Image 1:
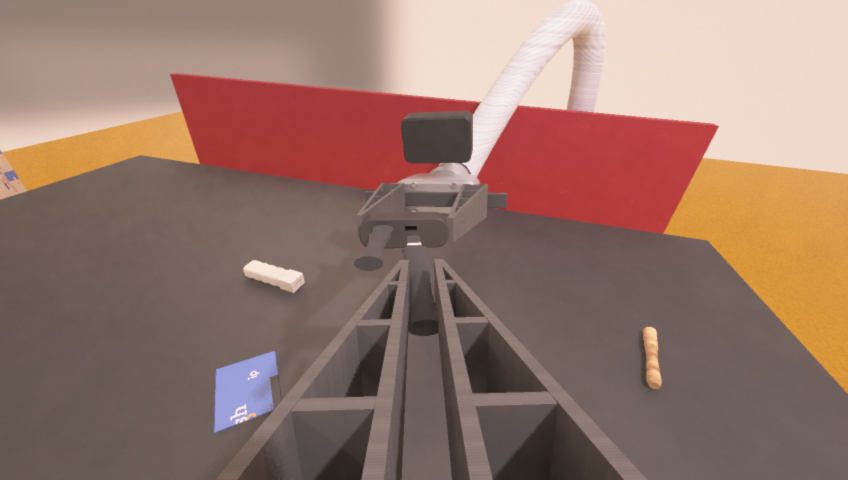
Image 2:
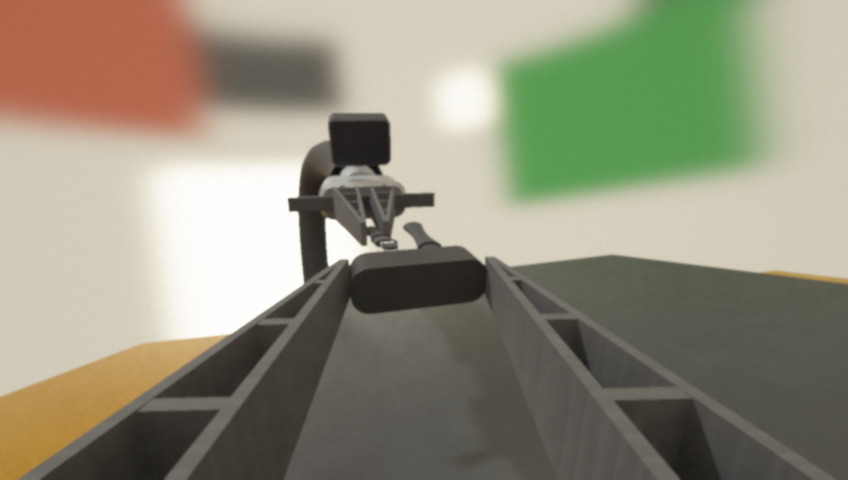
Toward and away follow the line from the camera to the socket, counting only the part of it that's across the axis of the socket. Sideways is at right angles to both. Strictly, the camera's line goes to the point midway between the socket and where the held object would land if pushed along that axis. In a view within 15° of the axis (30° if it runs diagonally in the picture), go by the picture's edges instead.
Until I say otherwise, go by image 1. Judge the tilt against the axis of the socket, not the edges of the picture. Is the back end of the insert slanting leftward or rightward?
It slants rightward.

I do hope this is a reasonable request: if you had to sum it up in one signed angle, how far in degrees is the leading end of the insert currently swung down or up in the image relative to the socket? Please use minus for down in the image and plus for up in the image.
+8°

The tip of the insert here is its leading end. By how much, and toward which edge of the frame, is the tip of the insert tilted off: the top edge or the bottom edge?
8° toward the top edge

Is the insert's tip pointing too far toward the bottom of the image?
No

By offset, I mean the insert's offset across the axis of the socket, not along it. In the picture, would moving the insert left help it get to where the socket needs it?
Yes

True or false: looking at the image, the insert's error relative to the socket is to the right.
True
